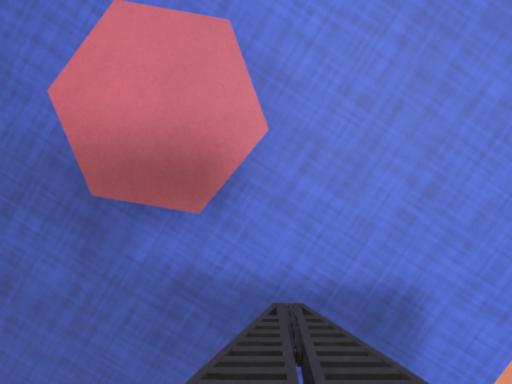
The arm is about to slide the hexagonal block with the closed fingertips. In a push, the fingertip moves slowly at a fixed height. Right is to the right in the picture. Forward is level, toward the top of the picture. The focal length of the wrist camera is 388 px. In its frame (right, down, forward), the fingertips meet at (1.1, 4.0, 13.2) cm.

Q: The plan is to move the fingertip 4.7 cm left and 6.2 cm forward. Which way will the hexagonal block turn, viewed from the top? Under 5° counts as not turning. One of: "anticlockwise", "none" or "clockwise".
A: clockwise
